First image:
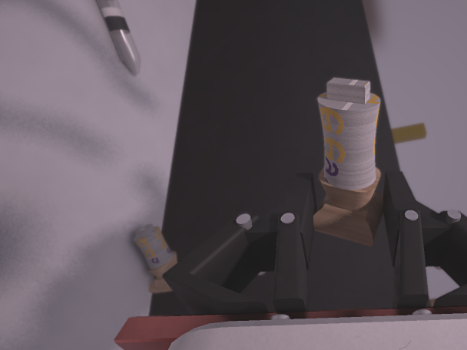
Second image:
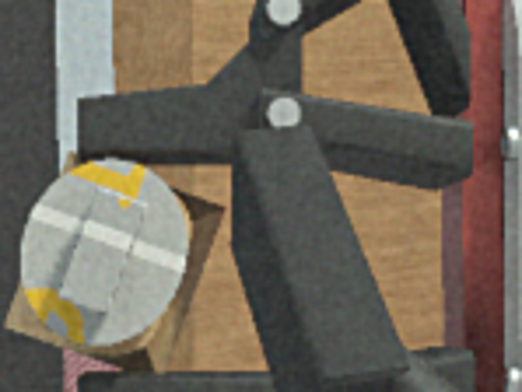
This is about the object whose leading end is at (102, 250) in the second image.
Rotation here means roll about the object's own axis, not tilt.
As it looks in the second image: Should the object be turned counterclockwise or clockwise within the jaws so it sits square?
Counterclockwise

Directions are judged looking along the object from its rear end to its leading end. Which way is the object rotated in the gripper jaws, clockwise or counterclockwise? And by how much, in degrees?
Counterclockwise, 20°

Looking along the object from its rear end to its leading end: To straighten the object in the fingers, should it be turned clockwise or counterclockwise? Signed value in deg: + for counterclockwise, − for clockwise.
-20

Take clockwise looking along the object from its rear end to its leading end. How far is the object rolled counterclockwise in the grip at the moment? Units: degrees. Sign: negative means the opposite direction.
20
